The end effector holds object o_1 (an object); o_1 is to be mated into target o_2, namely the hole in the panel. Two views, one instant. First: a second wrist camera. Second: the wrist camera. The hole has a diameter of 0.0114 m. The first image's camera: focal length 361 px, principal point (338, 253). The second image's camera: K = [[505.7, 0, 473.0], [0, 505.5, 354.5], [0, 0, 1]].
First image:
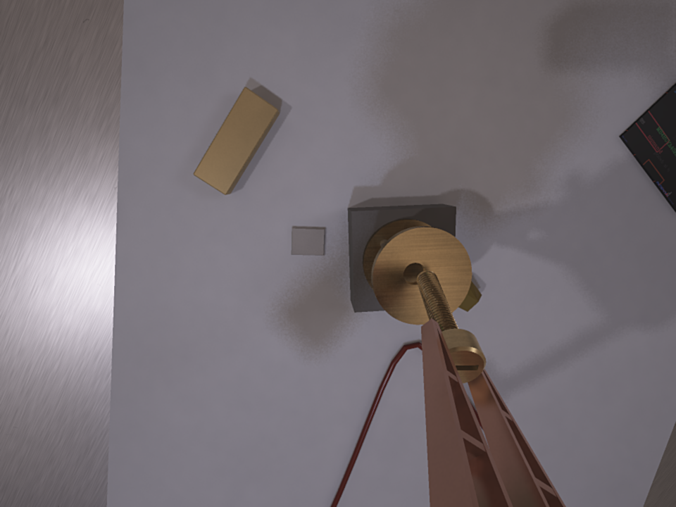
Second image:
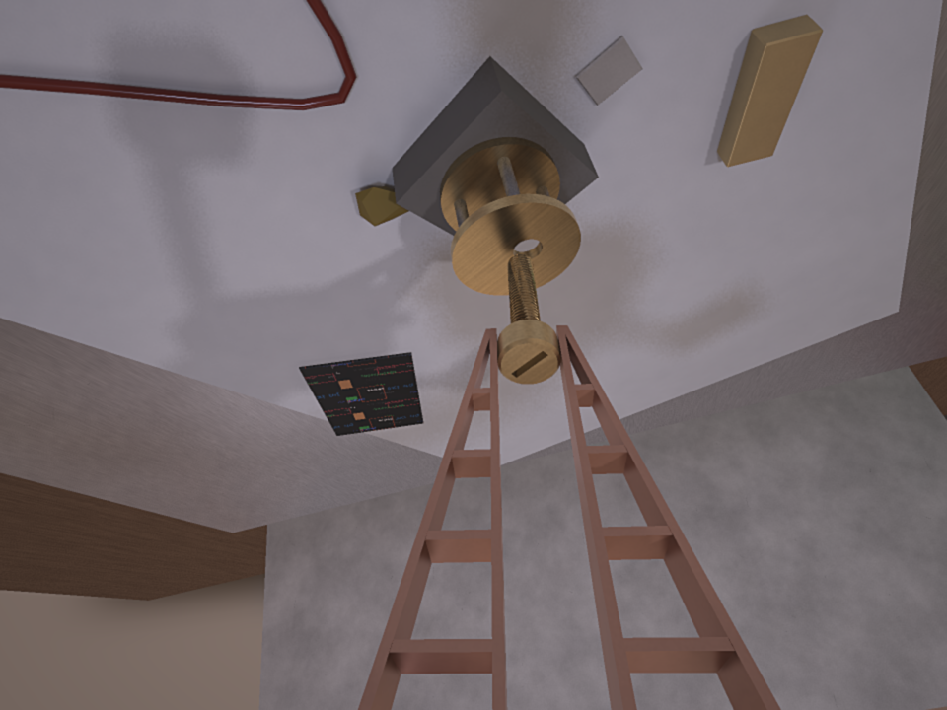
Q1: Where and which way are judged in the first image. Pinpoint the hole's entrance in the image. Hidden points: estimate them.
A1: (414, 273)
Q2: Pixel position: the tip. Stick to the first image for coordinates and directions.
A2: (426, 278)
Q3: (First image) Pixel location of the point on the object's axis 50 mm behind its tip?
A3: (455, 356)
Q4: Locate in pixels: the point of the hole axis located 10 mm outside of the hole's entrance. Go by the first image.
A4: (420, 279)
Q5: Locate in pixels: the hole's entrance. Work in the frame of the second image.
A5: (527, 250)
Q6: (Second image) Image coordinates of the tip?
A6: (520, 264)
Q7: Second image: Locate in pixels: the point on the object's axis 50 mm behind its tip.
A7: (528, 352)
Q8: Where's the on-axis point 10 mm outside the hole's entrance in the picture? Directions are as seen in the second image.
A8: (533, 269)
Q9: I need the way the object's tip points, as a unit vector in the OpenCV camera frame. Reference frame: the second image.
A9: [0.02, -0.68, 0.74]
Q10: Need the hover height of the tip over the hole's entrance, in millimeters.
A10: 5 mm
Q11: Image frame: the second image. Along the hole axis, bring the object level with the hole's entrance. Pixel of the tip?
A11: (517, 255)
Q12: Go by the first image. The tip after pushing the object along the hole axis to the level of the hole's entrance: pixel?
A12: (423, 275)
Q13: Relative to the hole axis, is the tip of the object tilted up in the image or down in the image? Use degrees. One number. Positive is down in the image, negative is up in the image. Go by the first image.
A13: -19
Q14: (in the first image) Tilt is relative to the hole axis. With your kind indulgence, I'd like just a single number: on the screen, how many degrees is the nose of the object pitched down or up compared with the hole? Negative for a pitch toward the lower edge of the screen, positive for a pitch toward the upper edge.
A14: +19°
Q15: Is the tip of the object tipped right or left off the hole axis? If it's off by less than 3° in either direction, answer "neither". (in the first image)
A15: right
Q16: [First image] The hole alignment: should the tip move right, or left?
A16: left
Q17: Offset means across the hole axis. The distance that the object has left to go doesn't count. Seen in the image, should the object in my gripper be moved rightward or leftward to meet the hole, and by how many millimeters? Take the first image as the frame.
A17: Leftward, 4 mm
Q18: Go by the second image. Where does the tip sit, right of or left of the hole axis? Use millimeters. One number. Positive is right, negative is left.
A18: -4
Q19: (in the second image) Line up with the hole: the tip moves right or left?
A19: right
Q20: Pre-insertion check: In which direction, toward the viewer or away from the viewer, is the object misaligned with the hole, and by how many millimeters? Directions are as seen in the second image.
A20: Away from the viewer, 1 mm
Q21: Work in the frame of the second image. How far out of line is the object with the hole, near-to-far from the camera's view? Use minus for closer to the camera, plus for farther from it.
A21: +1 mm
